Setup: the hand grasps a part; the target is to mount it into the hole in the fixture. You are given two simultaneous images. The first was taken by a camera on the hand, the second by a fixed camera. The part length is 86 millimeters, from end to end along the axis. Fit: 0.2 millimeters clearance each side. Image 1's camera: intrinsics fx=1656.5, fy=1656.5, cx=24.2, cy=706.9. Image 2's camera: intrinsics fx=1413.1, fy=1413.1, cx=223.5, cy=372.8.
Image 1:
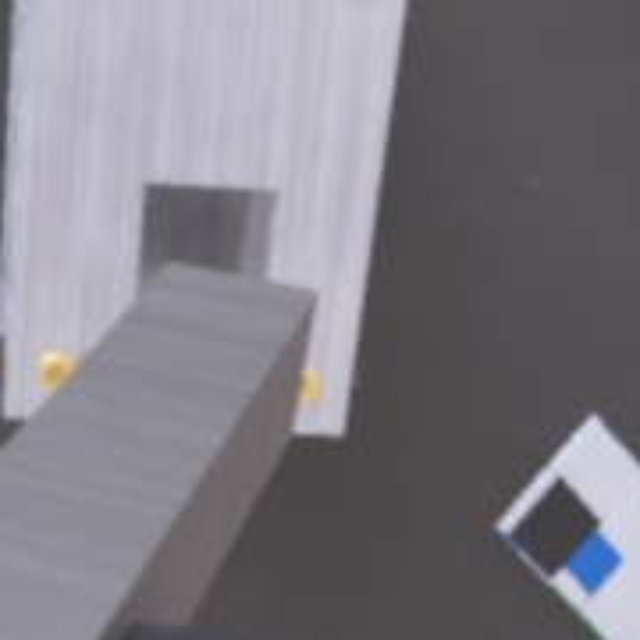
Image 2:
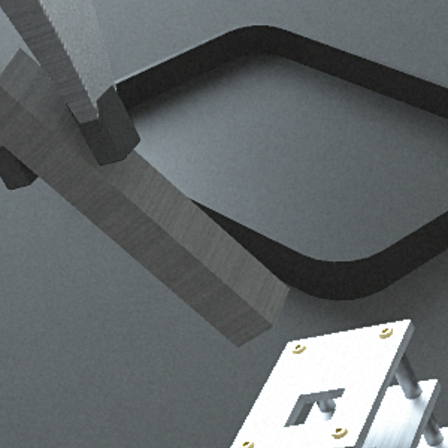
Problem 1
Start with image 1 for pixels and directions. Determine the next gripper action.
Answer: Tilt the part's rear end 20° right and 6° toward the top of the picture, pivoting on its tip. Turn it 2° counterclockwise, as seen from its rear end. Shift the part 2.3 mm toward the top of the picture. Then slide it straight in.
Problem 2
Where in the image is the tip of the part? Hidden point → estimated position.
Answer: (232, 348)
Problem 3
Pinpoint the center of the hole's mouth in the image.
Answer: (204, 254)
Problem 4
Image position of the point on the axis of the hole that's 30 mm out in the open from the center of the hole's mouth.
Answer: (237, 324)
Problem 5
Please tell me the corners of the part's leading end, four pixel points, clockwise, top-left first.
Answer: (169, 261), (319, 290), (293, 433), (151, 402)
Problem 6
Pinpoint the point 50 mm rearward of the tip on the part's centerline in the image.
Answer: (48, 610)
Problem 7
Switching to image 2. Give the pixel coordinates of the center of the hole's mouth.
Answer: (314, 407)
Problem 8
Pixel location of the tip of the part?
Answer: (263, 318)
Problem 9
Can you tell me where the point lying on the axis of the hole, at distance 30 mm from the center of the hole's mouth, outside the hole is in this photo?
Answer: (267, 312)
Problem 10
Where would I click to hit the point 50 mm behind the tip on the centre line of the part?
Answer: (111, 185)
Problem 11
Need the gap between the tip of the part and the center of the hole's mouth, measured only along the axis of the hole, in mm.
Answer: 29.8 mm
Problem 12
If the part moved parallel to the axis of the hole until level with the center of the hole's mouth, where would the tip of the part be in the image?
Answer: (311, 412)
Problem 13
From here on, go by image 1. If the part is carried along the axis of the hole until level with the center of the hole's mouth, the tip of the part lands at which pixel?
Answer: (200, 276)
